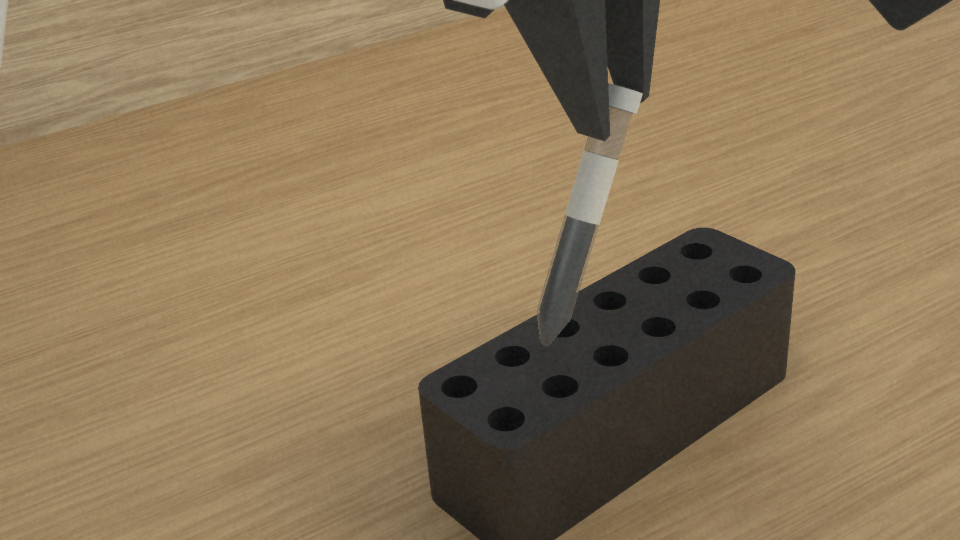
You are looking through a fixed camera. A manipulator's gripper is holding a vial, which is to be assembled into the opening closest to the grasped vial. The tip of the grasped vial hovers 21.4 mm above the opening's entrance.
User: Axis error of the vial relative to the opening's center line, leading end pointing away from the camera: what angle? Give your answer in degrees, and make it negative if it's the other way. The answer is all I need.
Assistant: -25
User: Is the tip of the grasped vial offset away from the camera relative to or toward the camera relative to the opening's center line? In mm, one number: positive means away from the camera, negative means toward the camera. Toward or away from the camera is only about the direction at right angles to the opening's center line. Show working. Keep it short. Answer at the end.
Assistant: Leading end at (544,344), opening at (560,386)
Gap along the axis ≈ 21.4 mm
Pushed straight in, it lands at (546,385)
Its miss has a component of 1.8 px away from the camera
Scale that way ≈ 1.45 px/mm
Offset = 1.8 / 1.45 = 1.2 mm
Final answer: 1.2
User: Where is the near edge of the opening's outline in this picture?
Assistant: (560,397)
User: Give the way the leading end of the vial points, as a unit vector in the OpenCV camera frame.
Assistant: [-0.28, 0.95, 0.15]
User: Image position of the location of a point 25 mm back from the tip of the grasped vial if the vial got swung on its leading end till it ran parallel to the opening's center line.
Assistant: (542,294)
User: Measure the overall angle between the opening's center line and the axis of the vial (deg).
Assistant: 31
